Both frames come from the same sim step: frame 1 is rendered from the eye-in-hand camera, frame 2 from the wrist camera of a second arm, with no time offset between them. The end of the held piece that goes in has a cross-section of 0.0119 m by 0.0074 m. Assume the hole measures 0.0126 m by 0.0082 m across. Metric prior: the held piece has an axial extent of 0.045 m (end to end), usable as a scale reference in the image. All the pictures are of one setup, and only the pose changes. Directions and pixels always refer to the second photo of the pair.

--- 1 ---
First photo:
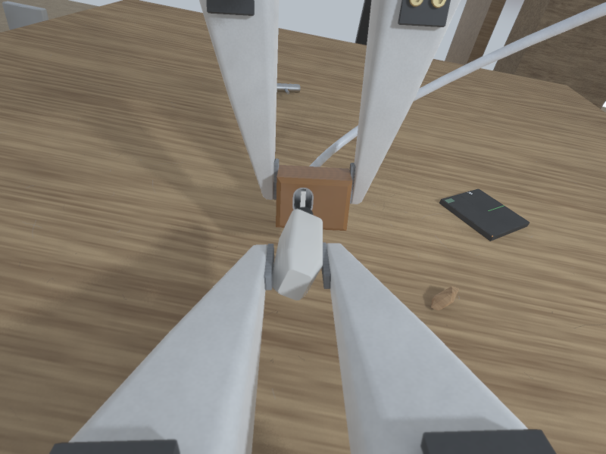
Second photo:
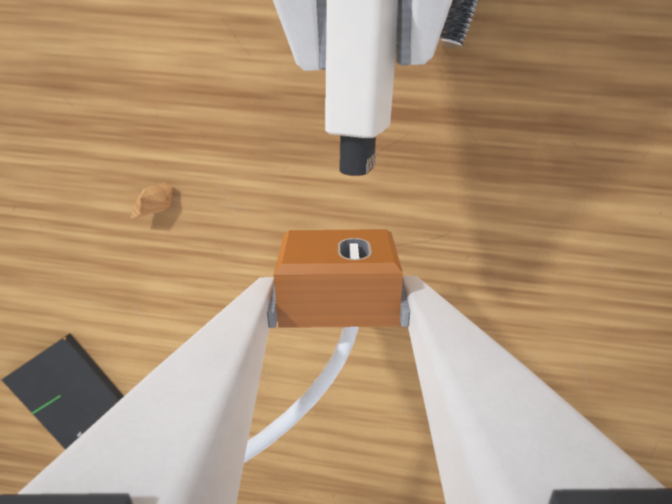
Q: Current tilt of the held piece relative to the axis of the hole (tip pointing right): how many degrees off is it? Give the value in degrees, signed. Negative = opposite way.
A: -2.0
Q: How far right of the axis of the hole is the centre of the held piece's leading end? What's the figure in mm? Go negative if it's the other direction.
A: 0.4
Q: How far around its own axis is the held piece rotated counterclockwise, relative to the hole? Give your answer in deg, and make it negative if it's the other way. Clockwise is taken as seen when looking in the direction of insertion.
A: -20.9
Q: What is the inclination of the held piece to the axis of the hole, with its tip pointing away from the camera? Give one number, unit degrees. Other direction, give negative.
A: 0.0

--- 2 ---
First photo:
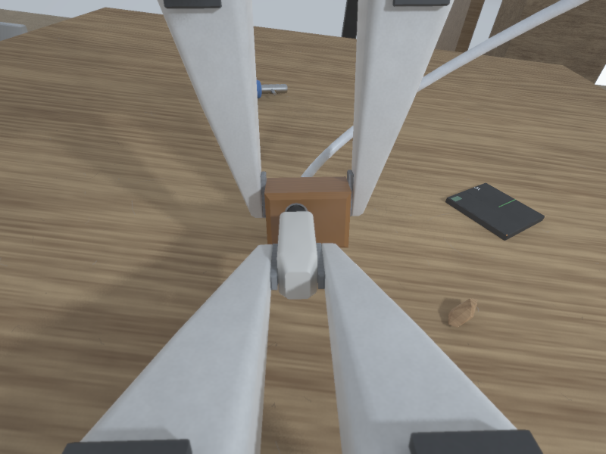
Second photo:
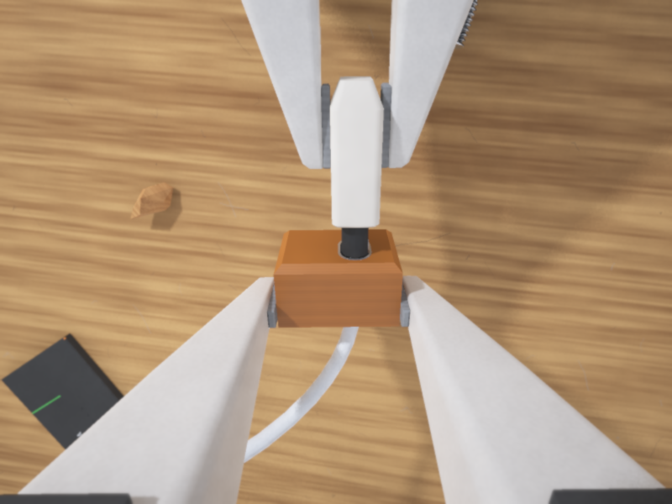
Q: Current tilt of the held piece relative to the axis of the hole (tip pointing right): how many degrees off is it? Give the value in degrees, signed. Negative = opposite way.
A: 0.0
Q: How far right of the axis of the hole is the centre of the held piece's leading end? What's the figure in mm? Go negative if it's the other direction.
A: 0.0
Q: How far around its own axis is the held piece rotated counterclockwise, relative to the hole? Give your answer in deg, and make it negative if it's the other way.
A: 0.0
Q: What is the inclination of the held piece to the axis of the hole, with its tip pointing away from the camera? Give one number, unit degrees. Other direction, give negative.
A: 0.0
